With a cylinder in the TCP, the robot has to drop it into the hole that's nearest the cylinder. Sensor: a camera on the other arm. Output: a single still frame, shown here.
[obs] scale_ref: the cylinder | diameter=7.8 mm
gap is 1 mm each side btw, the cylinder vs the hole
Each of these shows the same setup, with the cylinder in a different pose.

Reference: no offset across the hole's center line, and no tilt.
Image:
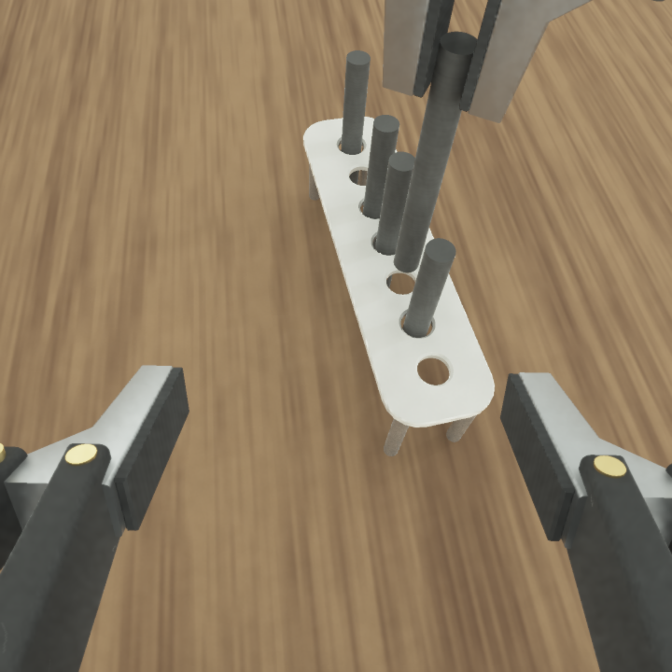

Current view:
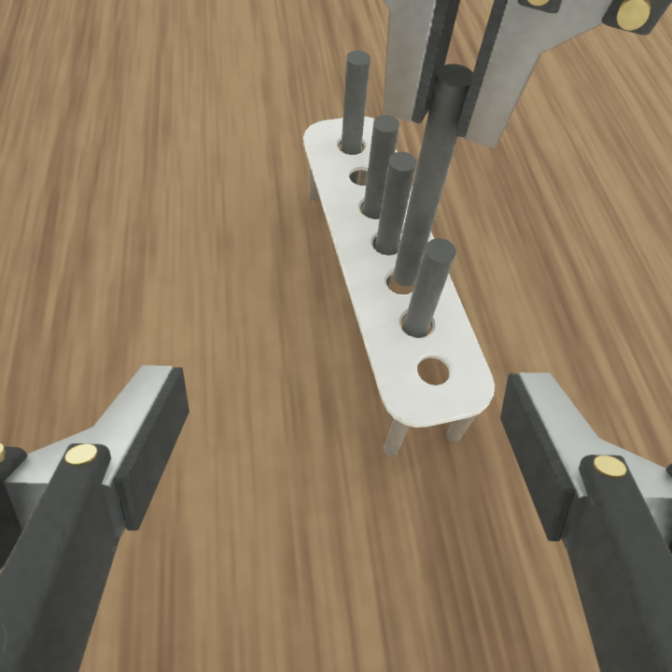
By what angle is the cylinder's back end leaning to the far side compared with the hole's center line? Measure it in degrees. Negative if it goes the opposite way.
0.1
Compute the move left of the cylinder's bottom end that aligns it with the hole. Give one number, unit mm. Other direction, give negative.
1

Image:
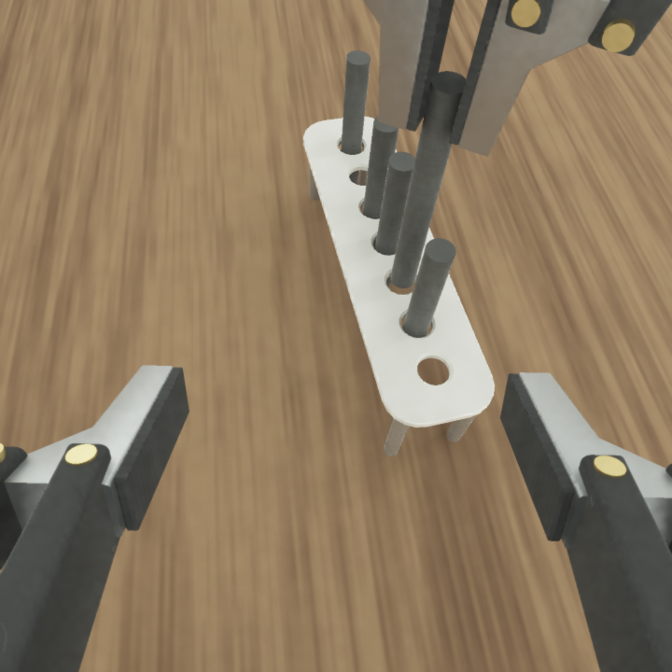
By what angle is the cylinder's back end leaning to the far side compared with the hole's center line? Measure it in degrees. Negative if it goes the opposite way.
-0.2
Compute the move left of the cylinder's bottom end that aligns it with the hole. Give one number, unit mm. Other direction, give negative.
0
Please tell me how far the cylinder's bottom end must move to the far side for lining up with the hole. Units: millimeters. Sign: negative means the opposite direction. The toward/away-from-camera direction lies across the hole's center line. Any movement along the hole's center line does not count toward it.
0

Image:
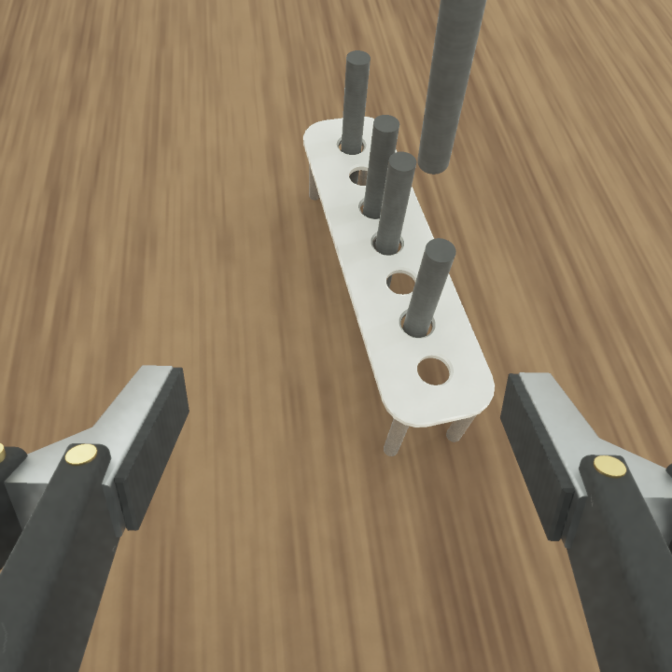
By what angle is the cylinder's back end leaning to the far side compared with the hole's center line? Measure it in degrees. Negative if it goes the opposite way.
-11.7
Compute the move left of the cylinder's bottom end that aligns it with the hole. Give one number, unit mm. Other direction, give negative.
1
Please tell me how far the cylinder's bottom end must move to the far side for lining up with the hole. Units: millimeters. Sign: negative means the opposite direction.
-2

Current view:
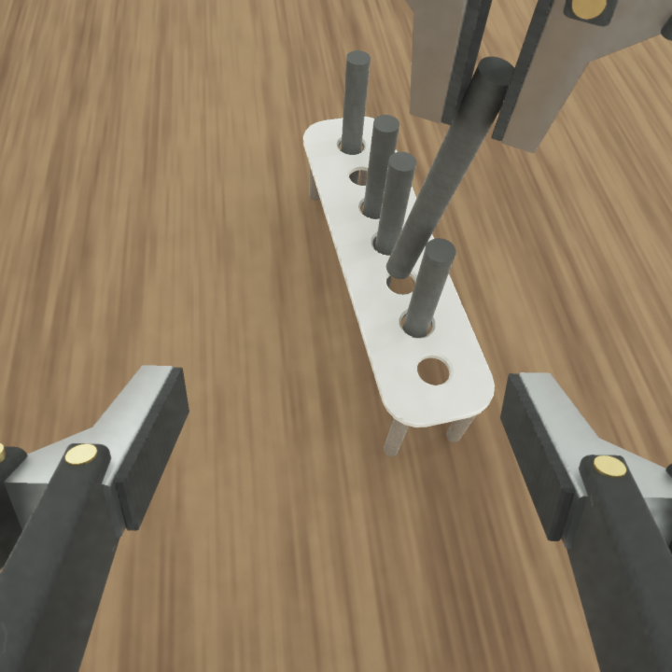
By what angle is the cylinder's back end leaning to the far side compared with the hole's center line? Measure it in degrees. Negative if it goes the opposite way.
-2.8
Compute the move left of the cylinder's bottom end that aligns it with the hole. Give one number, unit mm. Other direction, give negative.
-2
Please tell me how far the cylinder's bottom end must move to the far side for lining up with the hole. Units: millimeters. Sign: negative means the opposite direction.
3
